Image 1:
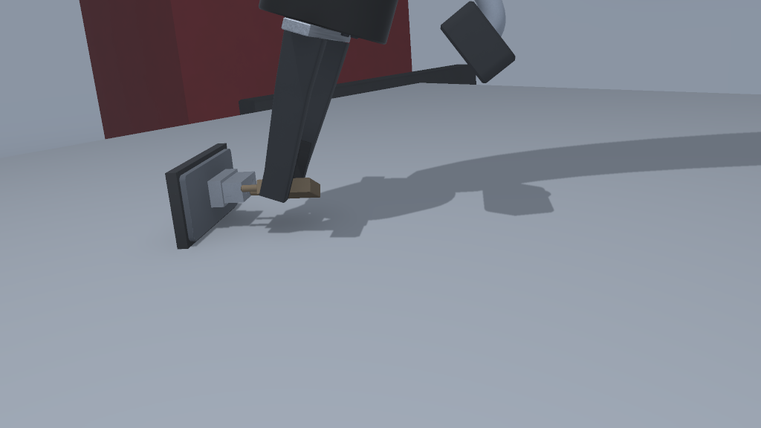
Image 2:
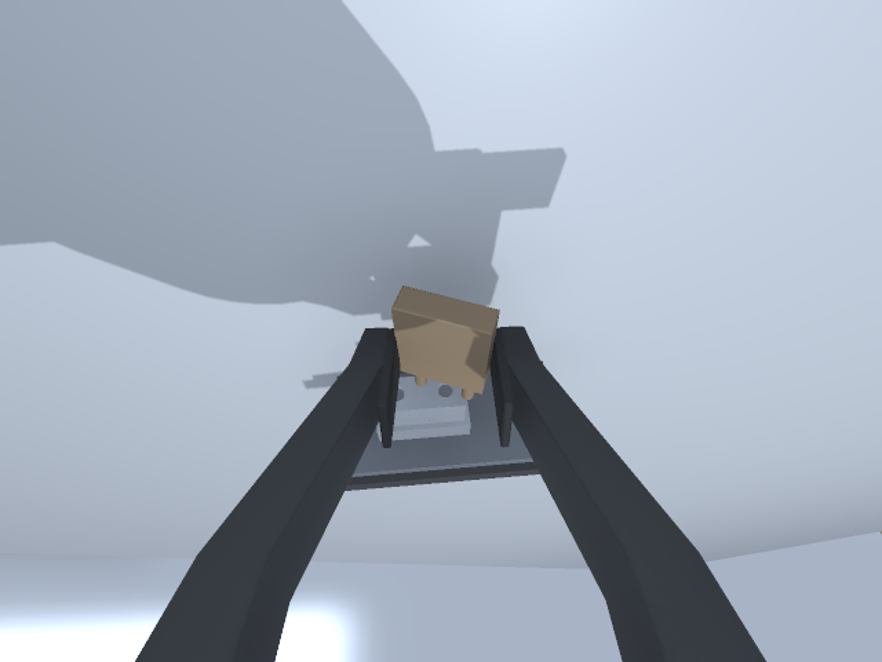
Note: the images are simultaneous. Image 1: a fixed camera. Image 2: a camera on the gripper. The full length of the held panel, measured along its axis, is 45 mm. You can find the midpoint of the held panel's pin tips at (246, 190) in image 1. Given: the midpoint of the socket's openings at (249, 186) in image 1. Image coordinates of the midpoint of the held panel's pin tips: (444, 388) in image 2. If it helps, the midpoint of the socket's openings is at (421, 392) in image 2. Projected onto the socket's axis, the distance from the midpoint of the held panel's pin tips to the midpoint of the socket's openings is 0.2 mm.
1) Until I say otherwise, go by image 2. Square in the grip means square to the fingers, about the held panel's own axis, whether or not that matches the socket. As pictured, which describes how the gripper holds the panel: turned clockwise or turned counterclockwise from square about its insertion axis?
It's held turned clockwise from square.
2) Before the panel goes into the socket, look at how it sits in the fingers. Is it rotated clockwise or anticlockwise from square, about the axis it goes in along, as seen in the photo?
It's rotated clockwise from square.
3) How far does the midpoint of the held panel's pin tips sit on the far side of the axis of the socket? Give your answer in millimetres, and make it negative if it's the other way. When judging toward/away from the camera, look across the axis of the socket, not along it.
0.8
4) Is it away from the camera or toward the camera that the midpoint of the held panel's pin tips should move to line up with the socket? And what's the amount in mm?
0.8 mm toward
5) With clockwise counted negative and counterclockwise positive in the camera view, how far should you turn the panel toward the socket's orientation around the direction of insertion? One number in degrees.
+23°
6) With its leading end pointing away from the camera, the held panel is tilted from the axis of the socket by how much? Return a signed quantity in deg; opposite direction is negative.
0
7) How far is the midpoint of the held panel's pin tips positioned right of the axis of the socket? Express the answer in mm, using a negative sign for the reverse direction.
8.2
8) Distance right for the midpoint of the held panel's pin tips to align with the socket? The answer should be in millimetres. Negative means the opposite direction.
-8.2
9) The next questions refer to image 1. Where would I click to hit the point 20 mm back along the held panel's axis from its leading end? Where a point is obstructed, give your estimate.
(276, 189)
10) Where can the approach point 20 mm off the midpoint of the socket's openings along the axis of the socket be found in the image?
(279, 185)
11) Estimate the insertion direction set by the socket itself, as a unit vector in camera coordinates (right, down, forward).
[-0.99, 0.04, 0.13]
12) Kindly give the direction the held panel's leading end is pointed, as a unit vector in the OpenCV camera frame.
[-0.99, 0.03, 0.14]
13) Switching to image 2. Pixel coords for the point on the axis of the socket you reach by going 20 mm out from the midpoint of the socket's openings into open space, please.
(418, 362)
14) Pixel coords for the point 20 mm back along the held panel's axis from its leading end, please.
(444, 358)
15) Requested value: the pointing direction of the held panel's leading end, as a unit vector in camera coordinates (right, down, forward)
[0.00, 0.58, 0.81]
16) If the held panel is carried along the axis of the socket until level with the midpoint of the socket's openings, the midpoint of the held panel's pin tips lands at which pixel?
(444, 388)
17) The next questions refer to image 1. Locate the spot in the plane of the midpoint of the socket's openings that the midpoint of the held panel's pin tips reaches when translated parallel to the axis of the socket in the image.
(245, 190)
